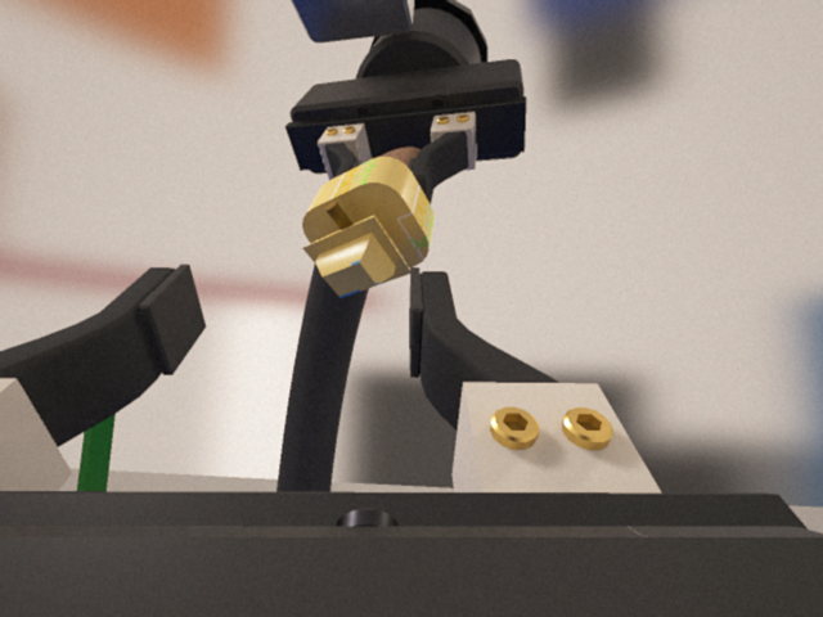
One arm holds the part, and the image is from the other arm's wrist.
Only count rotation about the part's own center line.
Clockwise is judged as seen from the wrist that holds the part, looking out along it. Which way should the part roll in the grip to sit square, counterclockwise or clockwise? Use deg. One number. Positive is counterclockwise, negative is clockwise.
21

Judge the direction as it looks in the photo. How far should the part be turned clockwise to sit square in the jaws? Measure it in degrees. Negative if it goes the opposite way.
21

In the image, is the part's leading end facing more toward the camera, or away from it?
Toward

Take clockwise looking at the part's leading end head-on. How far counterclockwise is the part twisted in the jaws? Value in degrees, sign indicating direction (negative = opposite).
21
